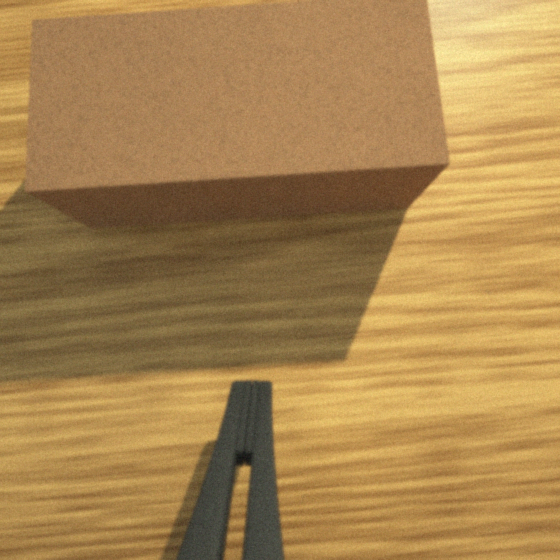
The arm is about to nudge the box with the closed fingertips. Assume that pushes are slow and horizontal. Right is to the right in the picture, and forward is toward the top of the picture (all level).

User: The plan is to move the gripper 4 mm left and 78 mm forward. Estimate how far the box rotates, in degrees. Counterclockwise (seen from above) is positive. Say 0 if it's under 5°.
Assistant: 0

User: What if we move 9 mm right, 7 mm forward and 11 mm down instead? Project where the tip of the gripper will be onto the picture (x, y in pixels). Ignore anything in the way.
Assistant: (282, 359)

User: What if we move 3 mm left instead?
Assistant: (241, 386)
